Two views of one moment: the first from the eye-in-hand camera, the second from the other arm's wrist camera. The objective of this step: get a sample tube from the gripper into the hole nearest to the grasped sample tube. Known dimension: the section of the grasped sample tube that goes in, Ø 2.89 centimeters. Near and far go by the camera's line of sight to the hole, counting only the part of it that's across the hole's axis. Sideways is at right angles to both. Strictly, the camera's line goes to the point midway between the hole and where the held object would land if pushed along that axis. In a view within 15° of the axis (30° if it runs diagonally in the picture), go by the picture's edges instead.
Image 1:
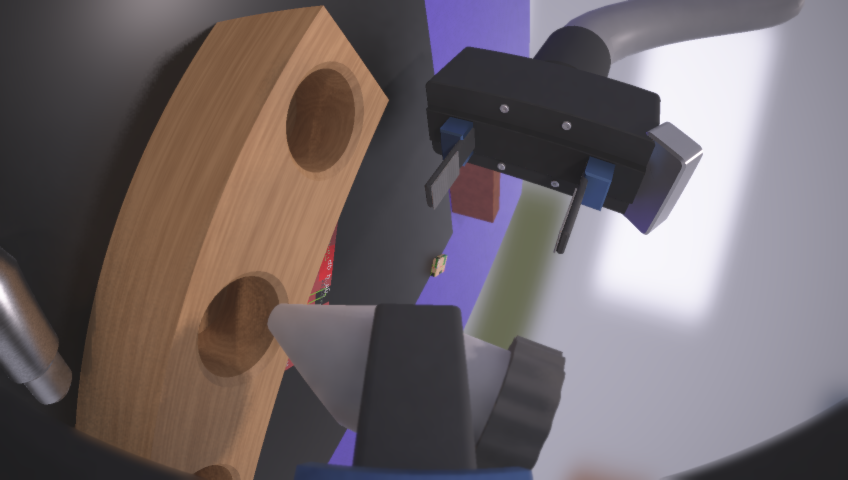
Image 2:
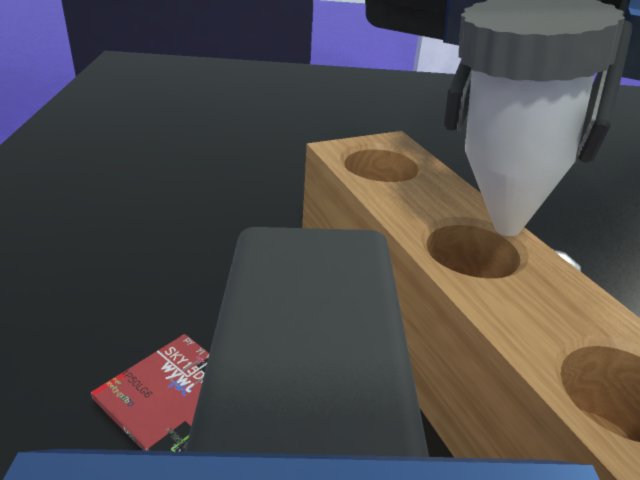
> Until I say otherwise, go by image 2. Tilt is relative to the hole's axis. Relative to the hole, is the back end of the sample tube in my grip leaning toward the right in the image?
No
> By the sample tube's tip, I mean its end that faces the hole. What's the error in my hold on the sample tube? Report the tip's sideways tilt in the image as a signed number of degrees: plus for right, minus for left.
7°
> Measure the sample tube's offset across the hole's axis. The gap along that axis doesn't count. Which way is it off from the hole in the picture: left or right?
Right
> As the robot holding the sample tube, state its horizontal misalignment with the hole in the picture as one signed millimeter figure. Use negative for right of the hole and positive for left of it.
-8.2 mm
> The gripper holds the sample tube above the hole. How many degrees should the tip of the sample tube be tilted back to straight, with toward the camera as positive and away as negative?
+3°
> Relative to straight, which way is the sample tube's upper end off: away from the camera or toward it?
Its upper end is off toward the camera.
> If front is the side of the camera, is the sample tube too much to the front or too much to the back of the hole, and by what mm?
Too much to the front, 3.5 mm.
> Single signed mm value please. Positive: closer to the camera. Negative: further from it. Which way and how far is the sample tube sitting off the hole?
3.5
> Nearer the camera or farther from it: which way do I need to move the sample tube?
Farther from it.
